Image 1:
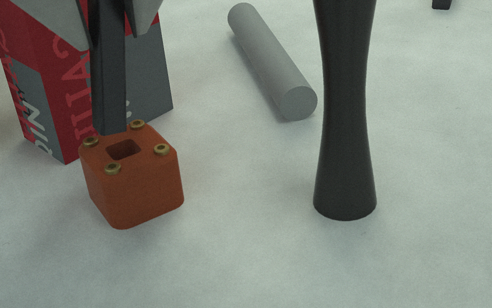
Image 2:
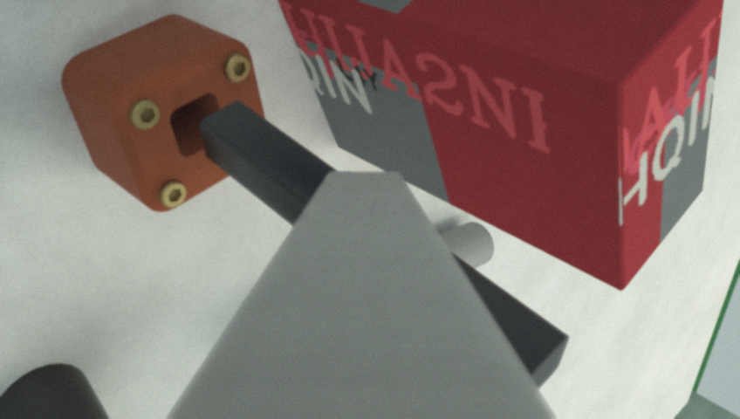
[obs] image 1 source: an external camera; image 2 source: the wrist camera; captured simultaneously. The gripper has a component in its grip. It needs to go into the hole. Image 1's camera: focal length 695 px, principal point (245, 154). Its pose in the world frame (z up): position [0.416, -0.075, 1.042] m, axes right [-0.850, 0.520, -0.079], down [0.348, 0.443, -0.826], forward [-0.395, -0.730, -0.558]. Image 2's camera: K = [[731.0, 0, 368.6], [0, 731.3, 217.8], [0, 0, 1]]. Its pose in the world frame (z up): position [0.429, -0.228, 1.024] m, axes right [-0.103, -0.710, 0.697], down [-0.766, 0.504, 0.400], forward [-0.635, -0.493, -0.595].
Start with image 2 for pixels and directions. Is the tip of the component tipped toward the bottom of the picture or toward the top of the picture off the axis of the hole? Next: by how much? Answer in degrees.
up, 6°

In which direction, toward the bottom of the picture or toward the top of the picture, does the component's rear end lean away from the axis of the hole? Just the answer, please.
down

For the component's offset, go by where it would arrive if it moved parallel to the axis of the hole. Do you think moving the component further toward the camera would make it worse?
Yes

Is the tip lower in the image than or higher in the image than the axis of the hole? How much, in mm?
higher, 1.7 mm

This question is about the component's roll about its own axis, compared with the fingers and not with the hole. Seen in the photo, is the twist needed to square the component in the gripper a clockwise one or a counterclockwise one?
It's a clockwise twist.

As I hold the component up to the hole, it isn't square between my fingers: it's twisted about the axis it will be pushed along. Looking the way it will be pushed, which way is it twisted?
Counterclockwise

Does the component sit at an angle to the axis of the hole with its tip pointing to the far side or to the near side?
near side

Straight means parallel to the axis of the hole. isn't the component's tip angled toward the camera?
yes
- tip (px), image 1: (109, 128)
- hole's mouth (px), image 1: (123, 149)
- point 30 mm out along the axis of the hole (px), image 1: (107, 76)
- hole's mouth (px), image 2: (198, 125)
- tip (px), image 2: (223, 129)
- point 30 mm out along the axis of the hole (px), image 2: (291, 179)
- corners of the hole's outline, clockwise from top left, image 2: (167, 113), (214, 89), (226, 136), (182, 160)
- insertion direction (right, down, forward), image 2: [-0.70, -0.40, 0.60]
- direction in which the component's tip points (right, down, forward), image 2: [-0.71, -0.52, 0.47]
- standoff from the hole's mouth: 10.7 mm
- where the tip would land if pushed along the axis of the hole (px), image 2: (192, 112)
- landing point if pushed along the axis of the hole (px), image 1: (115, 153)

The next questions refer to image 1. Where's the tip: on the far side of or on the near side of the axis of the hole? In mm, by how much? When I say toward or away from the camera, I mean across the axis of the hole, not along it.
near side, 1.3 mm

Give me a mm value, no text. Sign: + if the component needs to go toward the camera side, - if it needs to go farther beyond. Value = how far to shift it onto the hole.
-1.3
